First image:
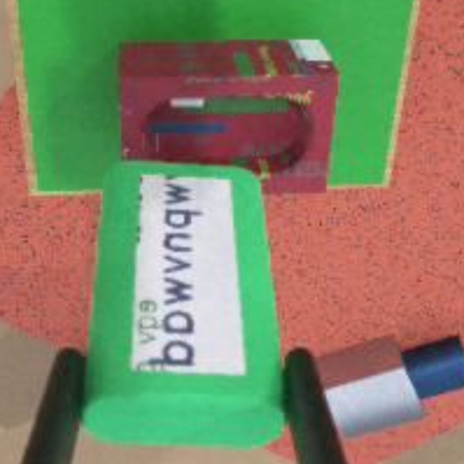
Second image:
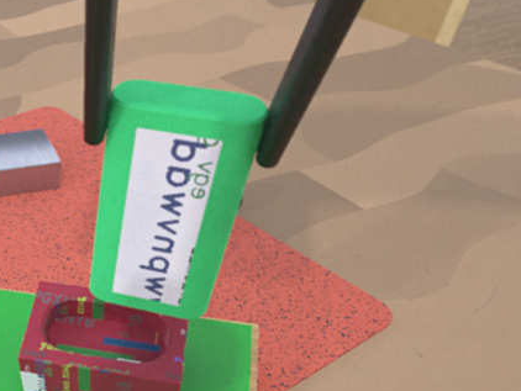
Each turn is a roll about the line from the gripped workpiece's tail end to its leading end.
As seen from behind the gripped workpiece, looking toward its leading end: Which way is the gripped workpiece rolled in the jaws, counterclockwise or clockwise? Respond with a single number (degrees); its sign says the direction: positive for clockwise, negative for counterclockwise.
+5

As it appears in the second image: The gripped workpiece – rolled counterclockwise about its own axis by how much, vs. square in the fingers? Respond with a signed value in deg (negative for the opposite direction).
-5

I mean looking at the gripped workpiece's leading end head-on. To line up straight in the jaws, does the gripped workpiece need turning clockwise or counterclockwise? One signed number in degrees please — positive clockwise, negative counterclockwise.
+5
